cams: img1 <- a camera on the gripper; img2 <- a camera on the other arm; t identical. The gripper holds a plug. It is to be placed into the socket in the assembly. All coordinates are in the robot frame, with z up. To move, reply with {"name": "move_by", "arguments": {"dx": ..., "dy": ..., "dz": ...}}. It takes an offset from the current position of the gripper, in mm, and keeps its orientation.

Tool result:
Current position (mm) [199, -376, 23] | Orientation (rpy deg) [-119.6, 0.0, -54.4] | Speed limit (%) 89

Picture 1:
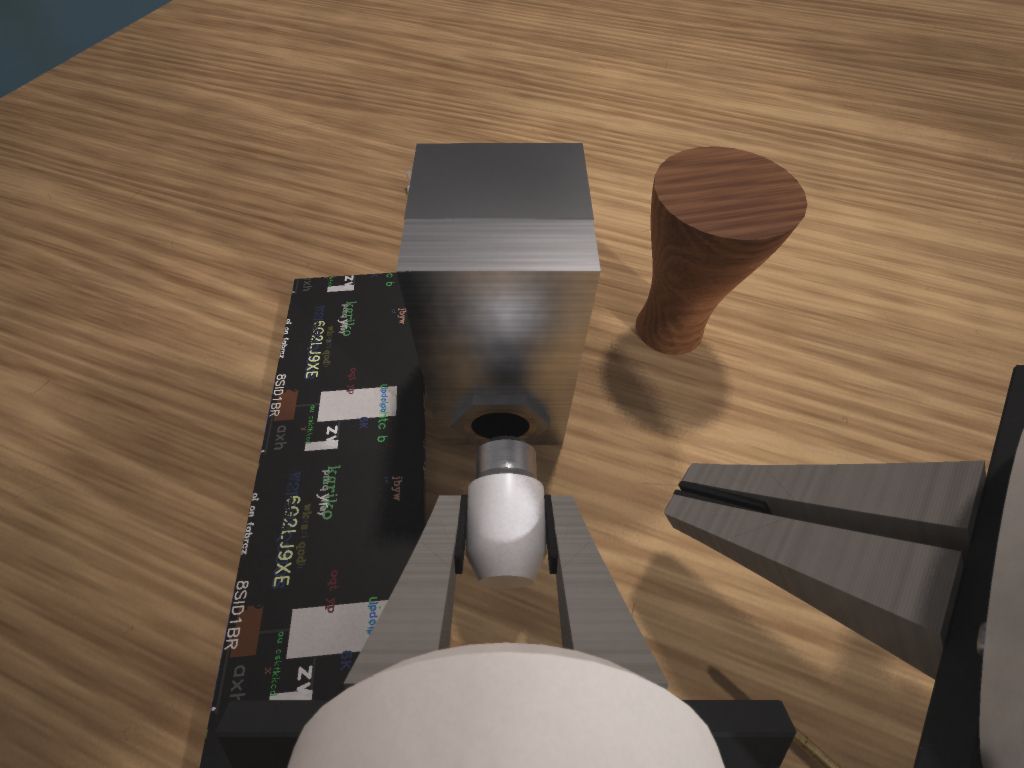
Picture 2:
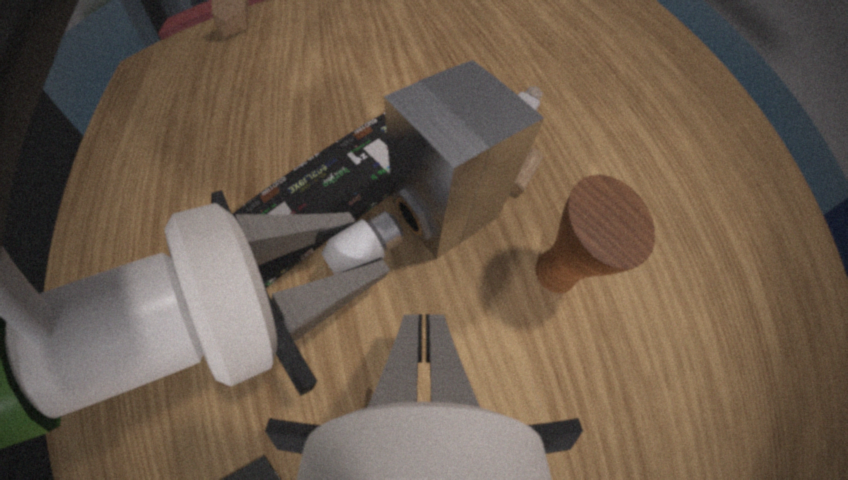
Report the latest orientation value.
[-119.6, 0.0, -54.4]
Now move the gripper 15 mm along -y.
{"name": "move_by", "arguments": {"dx": 0, "dy": -15, "dz": 0}}
